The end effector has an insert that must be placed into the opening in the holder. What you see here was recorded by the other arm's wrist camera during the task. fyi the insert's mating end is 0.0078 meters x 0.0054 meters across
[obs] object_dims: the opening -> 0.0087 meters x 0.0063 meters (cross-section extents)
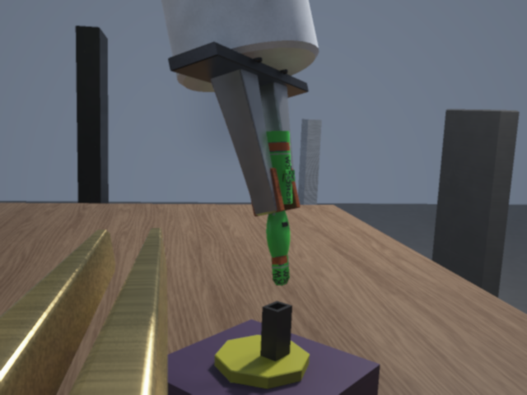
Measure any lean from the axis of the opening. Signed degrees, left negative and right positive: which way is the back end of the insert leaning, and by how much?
-6°
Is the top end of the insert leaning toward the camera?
No
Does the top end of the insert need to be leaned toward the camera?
Yes
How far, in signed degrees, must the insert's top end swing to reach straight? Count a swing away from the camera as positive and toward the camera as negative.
-7°
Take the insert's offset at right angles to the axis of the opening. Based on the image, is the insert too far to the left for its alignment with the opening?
No
